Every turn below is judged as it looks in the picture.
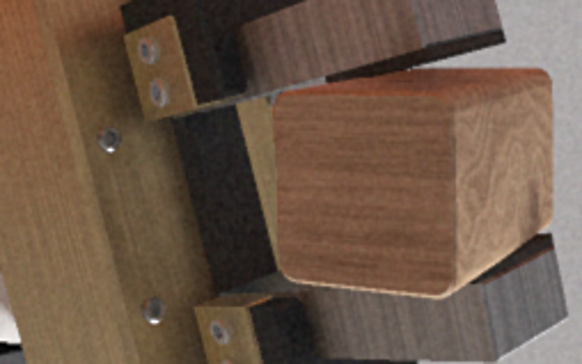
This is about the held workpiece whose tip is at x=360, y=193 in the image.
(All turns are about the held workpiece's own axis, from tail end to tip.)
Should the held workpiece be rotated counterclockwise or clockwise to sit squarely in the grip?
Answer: counterclockwise
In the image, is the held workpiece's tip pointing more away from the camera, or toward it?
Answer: toward
